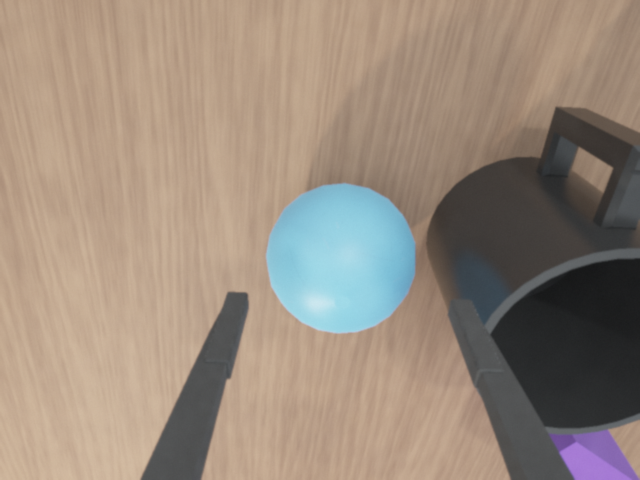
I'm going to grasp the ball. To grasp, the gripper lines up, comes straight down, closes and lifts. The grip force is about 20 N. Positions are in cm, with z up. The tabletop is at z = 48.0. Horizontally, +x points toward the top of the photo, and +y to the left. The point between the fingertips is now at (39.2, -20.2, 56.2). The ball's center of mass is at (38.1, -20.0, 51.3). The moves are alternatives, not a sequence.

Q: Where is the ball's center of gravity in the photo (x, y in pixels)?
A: (340, 257)

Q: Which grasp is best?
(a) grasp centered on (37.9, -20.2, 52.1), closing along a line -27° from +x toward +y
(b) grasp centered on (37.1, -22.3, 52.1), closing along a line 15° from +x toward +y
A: (a)
